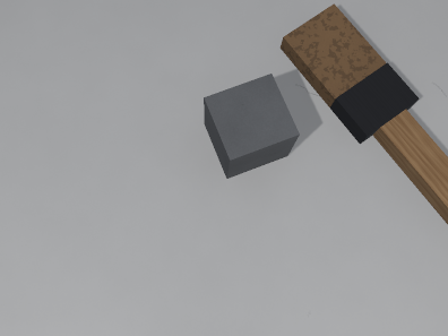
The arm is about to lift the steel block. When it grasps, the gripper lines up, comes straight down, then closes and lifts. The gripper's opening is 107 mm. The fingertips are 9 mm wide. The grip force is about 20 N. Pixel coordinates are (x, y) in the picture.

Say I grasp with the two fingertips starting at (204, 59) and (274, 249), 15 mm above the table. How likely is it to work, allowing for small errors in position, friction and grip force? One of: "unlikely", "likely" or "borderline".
likely
